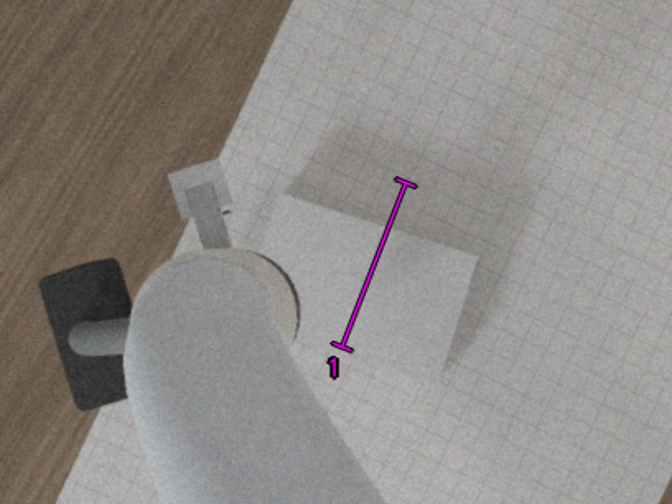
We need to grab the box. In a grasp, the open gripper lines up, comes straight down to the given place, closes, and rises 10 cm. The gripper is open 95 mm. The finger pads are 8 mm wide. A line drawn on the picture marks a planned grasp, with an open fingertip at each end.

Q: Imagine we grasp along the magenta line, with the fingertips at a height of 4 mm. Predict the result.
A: A finger hits the box on the way in.
